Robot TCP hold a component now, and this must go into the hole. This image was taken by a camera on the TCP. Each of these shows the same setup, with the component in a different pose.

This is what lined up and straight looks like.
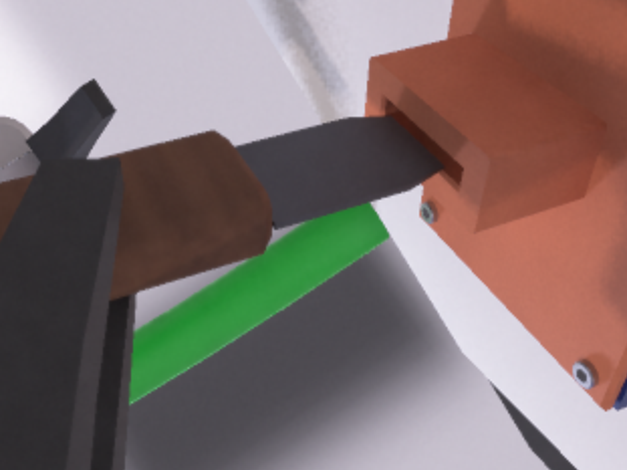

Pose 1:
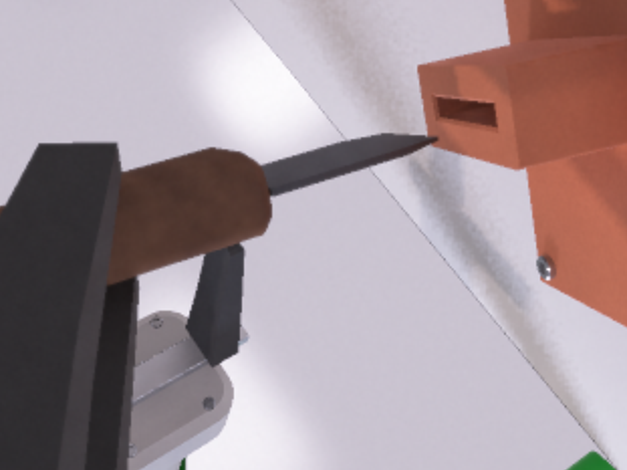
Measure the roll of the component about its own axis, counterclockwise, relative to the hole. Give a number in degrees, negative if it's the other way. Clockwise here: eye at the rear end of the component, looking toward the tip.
0.2

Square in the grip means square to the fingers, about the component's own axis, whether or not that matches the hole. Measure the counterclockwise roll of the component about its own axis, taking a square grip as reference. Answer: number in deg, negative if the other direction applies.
28.8

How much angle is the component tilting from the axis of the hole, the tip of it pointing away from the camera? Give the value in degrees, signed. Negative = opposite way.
12.9

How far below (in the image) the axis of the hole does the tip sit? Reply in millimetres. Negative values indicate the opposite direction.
2.2

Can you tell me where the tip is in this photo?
x=410, y=136

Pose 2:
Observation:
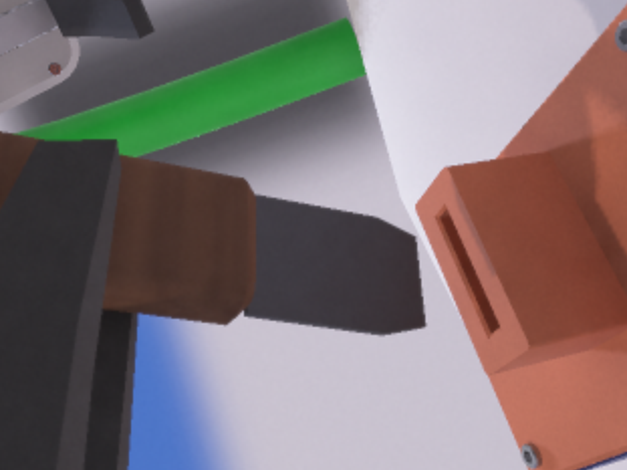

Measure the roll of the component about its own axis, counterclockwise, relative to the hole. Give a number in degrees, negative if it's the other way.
-1.8

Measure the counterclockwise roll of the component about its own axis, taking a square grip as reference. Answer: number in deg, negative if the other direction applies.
-22.6

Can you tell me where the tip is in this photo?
x=420, y=280
